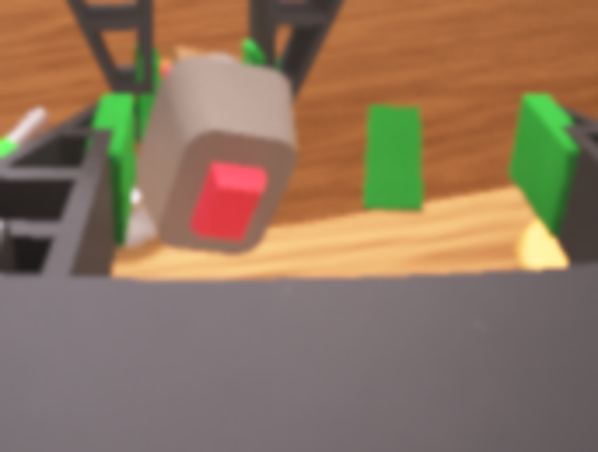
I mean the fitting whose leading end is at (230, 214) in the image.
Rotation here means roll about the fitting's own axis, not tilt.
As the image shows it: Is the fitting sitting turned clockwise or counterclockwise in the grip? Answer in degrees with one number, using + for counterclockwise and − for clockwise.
-14

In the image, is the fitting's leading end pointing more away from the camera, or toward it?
toward
